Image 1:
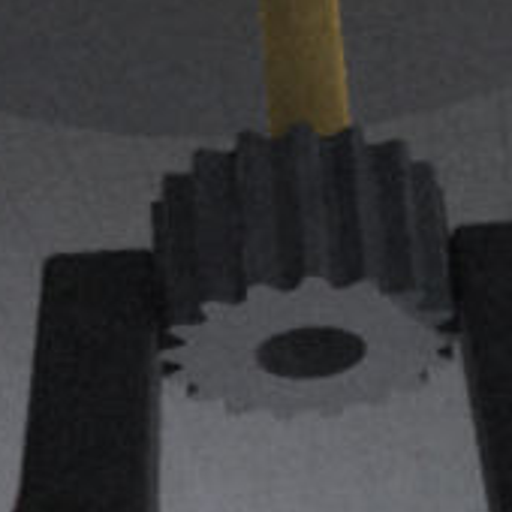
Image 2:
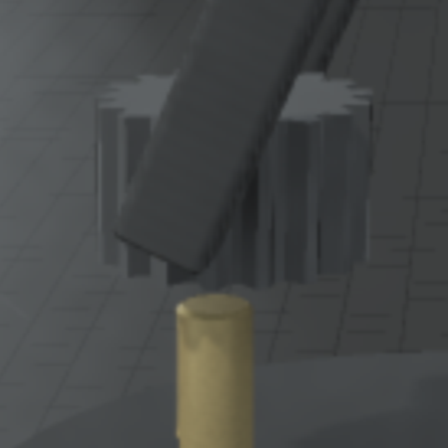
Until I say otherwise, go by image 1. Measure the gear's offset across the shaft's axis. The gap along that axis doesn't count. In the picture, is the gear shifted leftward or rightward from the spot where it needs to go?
It's shifted leftward.

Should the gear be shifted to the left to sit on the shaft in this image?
No

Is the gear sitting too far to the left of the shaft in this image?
Yes

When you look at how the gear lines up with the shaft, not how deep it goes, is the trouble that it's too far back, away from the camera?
No
